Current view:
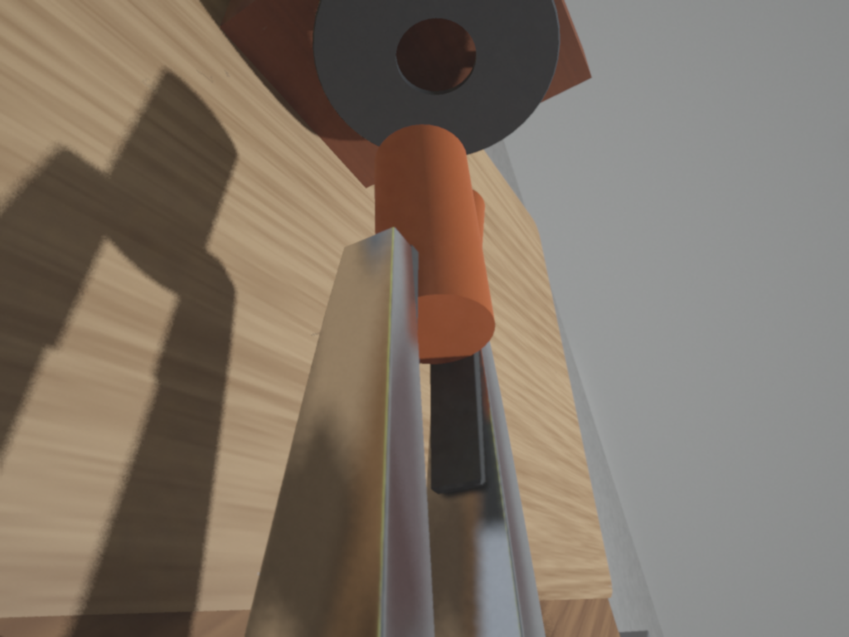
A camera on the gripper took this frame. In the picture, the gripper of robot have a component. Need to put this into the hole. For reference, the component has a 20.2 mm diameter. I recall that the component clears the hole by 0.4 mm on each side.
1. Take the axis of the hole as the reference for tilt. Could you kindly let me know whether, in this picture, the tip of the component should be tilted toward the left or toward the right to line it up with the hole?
The tip should be tilted toward the right.
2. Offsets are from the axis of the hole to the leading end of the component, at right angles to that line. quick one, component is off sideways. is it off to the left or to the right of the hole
to the left
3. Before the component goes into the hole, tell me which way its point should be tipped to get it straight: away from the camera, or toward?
Toward
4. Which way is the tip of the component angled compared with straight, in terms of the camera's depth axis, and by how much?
Away from the camera, 2°
